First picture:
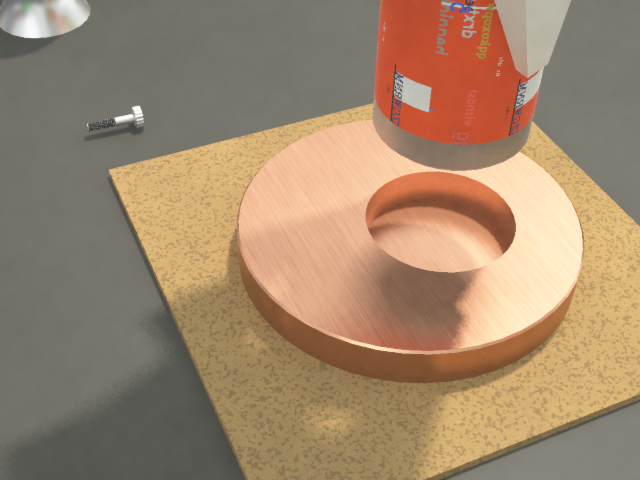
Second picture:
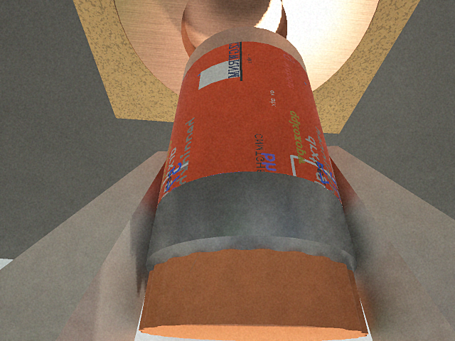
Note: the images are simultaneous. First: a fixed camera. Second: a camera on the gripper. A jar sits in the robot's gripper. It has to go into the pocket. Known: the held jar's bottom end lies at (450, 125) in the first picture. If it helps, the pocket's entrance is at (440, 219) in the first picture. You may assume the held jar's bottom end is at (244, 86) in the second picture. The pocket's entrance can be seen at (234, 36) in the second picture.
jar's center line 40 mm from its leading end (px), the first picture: (464, 22)
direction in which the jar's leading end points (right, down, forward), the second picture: [0.02, -0.81, 0.58]
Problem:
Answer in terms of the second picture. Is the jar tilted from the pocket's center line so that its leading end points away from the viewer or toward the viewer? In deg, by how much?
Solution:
0°
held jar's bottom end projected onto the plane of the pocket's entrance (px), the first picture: (438, 209)
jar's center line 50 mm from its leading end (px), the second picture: (246, 179)
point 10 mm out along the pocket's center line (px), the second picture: (233, 47)
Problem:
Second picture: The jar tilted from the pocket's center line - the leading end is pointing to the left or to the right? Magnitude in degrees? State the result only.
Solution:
0°
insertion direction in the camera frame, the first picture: [-0.02, 0.73, 0.69]
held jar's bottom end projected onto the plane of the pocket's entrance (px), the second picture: (242, 41)
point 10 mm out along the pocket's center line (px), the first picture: (443, 198)
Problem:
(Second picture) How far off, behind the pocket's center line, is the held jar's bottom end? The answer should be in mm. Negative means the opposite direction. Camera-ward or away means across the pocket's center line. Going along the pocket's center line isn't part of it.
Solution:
3
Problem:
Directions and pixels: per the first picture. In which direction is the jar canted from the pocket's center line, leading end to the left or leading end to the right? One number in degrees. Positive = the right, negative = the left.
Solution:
0
